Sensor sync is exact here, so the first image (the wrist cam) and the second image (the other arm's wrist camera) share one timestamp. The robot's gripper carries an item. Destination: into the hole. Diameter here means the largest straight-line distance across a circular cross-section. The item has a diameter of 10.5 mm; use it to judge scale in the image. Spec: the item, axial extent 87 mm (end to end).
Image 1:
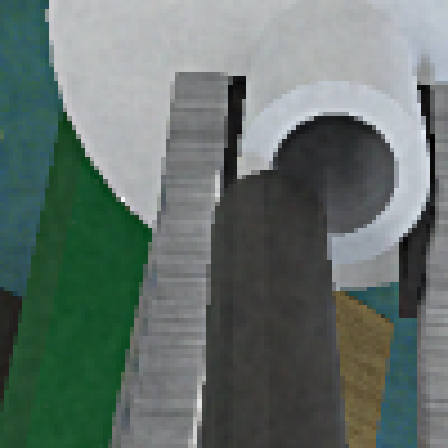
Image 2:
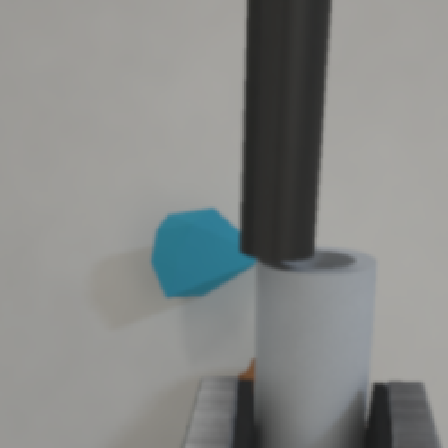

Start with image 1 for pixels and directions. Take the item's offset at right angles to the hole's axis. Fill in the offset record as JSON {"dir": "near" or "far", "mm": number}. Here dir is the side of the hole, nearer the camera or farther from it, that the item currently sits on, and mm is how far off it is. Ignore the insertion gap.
{"dir": "far", "mm": 4.2}

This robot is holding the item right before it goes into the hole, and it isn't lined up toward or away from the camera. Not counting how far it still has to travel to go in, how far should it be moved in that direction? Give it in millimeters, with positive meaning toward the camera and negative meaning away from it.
+4.2 mm

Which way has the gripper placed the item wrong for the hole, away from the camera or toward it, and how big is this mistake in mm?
Away from the camera, 4.2 mm.

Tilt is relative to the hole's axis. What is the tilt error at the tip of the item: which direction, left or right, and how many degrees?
Left, 2°

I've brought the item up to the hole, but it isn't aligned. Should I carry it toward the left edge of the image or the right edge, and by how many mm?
The right edge, 5.8 mm

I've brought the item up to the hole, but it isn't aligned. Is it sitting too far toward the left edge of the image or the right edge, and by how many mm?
The left edge, 5.8 mm

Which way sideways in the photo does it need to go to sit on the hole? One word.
right
